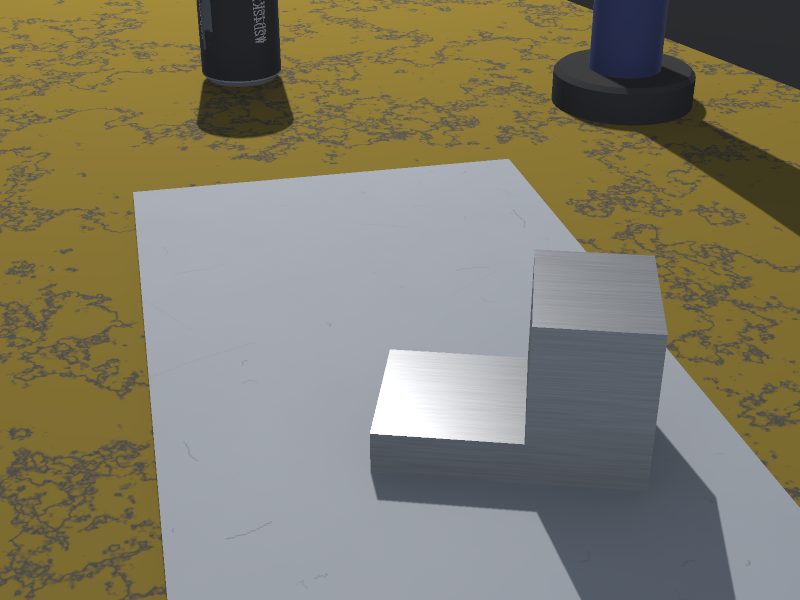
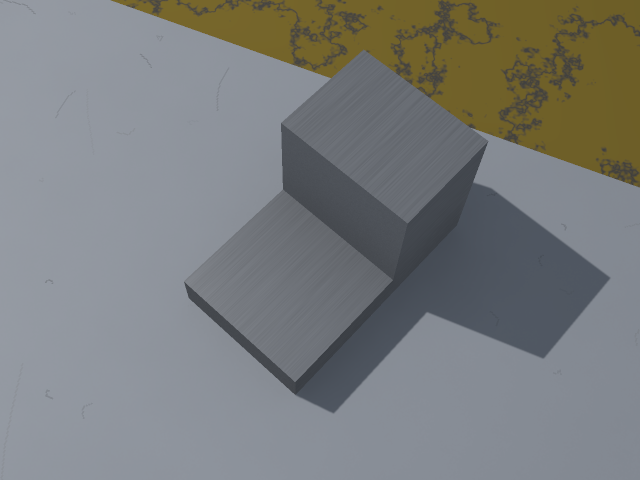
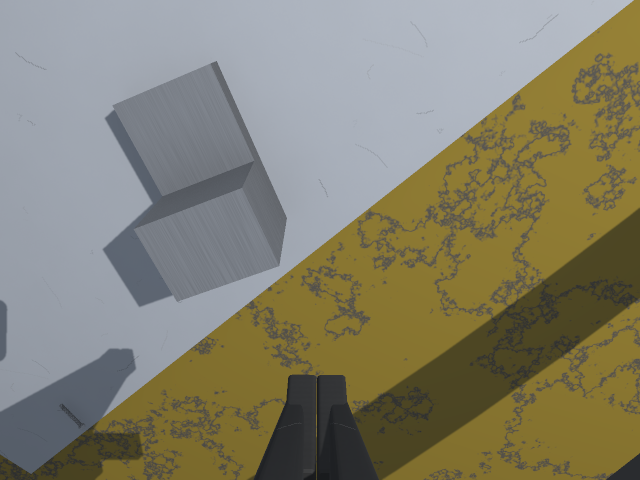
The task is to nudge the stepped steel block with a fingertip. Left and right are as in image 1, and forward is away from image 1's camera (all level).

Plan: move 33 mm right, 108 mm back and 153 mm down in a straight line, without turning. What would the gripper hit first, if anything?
Nothing
